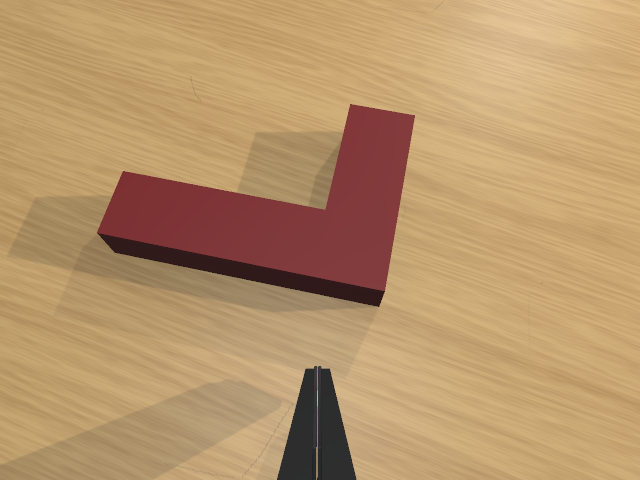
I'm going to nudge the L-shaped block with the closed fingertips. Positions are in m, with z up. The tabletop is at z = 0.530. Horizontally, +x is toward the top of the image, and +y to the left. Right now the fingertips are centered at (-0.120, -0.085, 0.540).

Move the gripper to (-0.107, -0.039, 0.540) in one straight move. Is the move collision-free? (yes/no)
yes

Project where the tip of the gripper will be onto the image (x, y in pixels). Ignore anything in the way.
(178, 341)

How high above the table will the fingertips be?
0.010 m

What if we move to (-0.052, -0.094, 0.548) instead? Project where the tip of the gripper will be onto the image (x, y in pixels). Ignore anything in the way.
(344, 182)

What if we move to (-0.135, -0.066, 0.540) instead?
(257, 431)

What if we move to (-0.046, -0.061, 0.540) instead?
(253, 180)

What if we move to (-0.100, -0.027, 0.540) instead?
(145, 320)

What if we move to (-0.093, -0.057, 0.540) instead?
(237, 300)

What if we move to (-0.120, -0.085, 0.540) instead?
(319, 382)
